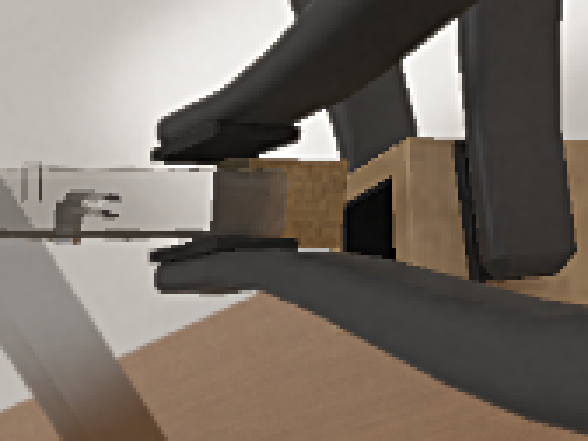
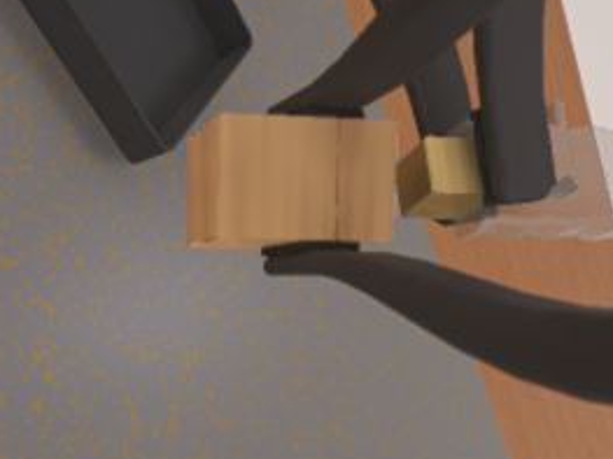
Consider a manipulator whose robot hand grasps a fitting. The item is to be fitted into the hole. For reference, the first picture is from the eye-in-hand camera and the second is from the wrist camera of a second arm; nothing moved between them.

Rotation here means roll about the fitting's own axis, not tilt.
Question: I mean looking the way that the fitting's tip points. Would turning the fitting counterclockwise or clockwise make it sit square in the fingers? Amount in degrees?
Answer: counterclockwise, 10°
